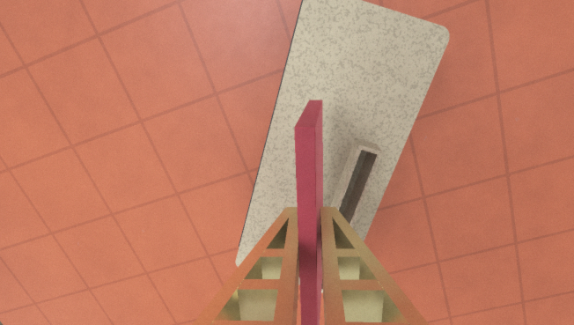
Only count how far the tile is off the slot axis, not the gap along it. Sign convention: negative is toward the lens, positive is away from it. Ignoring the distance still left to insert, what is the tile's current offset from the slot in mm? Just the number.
-23.3
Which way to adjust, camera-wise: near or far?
Far.
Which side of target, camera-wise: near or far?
Near.
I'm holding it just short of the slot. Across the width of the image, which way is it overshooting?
To the left.
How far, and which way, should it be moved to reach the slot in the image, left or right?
8.3 mm right
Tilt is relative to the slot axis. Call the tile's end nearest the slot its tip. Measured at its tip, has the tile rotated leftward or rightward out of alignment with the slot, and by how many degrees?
Rightward, 4°
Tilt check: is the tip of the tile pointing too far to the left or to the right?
right
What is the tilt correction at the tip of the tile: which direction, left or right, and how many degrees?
Left, 4°
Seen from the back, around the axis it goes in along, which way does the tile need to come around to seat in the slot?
Clockwise
